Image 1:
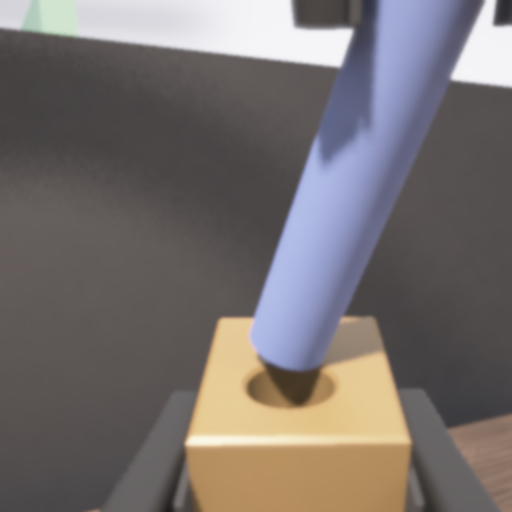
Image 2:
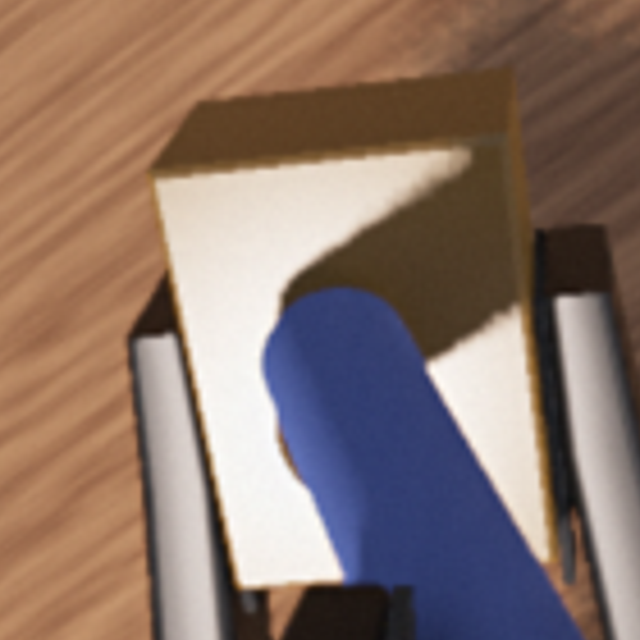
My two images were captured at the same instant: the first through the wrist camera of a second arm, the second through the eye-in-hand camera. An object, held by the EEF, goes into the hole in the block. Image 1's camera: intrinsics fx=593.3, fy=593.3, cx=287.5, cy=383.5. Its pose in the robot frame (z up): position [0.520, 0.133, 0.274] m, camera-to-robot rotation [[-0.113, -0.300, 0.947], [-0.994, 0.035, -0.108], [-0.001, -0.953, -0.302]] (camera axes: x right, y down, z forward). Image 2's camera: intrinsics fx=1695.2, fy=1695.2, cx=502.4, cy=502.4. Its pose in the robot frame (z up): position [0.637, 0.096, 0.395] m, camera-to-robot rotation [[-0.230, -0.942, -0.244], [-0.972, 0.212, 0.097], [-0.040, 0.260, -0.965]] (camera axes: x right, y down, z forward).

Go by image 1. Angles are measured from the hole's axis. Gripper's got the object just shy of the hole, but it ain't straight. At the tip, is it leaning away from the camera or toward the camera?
Away

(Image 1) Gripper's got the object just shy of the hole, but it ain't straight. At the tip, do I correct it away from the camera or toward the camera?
Toward
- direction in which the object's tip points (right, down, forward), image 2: [-0.31, -0.55, 0.78]
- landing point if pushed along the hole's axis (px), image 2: (337, 346)

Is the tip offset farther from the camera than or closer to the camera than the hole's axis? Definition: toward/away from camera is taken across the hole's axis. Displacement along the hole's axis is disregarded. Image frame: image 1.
farther

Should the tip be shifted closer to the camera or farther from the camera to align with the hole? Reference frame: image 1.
closer
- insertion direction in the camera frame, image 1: [0.02, 0.86, 0.50]
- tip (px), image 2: (334, 357)
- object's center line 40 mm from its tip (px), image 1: (383, 102)
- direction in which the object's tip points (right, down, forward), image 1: [-0.31, 0.73, 0.61]
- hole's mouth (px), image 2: (359, 434)
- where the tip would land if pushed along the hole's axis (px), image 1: (287, 357)
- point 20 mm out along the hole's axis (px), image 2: (333, 542)
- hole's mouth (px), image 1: (290, 382)
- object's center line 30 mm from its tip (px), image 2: (431, 554)
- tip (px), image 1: (287, 343)
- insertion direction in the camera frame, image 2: [0.03, -0.47, 0.88]
